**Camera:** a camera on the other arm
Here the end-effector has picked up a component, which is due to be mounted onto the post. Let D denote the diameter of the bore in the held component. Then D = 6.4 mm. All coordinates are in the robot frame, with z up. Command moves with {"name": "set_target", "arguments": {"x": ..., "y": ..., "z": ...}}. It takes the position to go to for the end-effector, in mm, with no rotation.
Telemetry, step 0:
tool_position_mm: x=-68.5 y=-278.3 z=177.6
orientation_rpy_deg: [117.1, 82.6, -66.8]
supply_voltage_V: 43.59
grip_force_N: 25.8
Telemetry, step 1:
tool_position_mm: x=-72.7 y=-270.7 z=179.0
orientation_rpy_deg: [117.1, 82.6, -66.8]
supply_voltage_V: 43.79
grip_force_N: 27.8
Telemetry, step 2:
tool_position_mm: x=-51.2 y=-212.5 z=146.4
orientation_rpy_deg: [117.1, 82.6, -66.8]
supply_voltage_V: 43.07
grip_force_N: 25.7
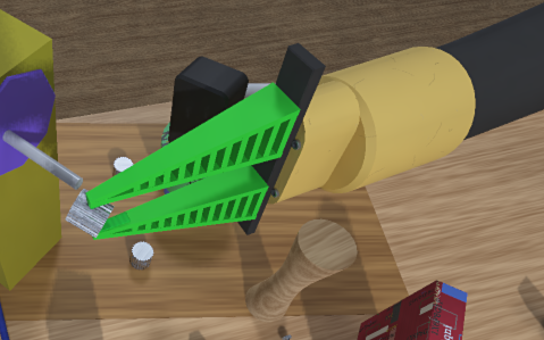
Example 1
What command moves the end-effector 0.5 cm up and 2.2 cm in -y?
{"name": "set_target", "arguments": {"x": -51.2, "y": -234.5, "z": 151.4}}

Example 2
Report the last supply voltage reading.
43.07 V
